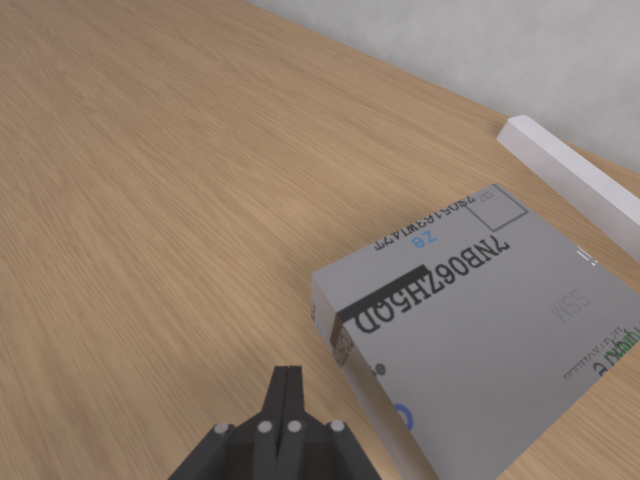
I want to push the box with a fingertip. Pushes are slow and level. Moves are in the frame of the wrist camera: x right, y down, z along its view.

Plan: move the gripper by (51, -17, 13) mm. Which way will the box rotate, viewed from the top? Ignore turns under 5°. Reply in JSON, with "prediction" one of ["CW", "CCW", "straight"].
{"prediction": "straight"}

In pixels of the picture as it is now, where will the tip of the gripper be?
(385, 339)

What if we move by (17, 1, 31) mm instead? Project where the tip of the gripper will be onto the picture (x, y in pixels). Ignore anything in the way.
(322, 358)

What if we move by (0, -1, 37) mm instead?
(294, 351)

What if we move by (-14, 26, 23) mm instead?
(268, 408)

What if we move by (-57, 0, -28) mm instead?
(134, 418)
